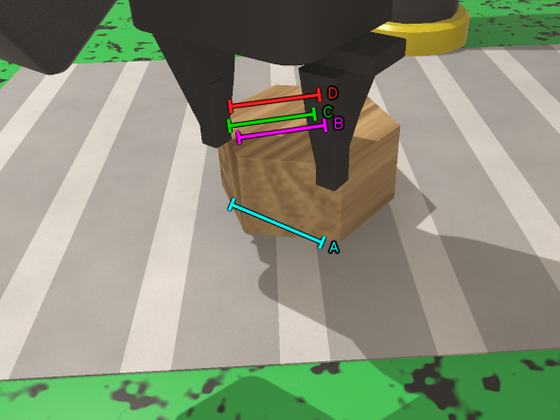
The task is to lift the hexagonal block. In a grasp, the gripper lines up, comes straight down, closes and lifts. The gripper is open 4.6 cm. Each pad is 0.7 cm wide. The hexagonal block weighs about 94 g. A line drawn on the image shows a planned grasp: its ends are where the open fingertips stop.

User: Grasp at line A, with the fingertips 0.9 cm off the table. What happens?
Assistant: A finger hits the hexagonal block on the way in.
